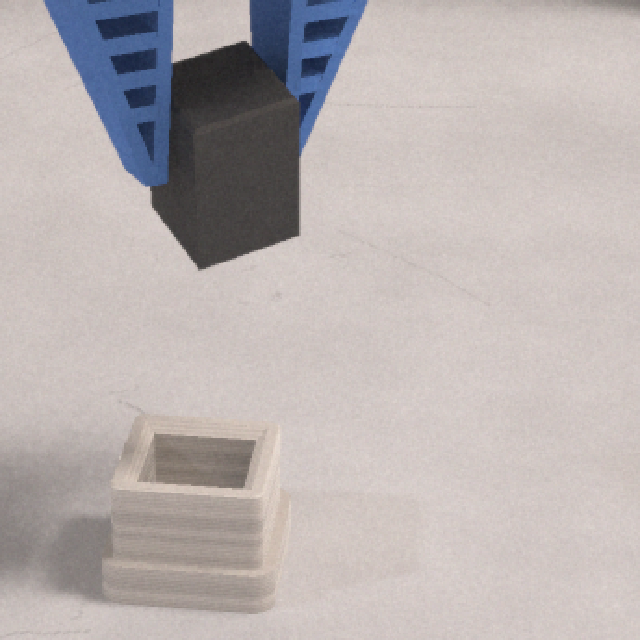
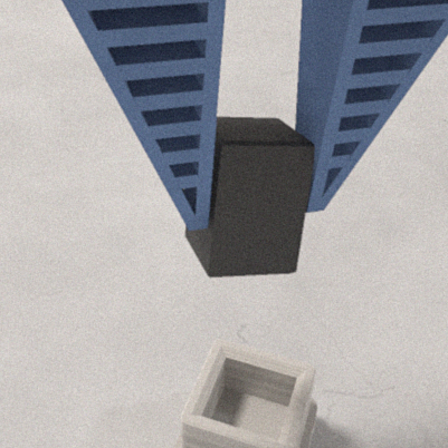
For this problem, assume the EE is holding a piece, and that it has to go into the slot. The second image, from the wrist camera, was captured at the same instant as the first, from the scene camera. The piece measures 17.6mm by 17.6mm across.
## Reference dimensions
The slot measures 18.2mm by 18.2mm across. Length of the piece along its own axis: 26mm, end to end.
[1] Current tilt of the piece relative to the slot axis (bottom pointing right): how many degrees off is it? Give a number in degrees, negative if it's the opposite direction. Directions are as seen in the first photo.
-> 1

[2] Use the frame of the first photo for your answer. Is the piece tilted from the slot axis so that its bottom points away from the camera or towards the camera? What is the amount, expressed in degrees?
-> away, 16°

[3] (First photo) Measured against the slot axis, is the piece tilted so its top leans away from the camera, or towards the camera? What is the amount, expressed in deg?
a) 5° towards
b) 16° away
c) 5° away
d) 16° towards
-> d

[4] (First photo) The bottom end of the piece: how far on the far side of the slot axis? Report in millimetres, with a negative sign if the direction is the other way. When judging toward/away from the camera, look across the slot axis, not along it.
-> 0.5

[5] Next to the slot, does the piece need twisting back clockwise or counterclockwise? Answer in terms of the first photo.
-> clockwise

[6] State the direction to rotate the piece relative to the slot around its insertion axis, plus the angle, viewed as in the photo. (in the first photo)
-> clockwise, 34°
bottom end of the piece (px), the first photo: (225, 224)
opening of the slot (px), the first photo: (197, 453)
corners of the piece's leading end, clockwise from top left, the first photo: (157, 211), (247, 181), (293, 238), (201, 269)
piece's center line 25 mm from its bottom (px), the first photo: (220, 92)
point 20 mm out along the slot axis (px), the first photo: (195, 347)
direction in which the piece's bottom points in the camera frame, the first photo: [0.03, 0.61, 0.79]
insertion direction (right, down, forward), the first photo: [0.00, 0.80, 0.60]
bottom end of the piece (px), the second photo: (237, 256)
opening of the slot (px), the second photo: (251, 391)
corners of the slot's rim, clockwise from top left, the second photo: (226, 352), (297, 372), (279, 435), (201, 411)
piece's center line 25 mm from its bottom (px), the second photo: (252, 135)
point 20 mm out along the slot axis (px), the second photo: (256, 332)
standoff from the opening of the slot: 41.3 mm
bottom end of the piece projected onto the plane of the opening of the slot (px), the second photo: (229, 389)
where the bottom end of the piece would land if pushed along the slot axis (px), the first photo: (226, 451)
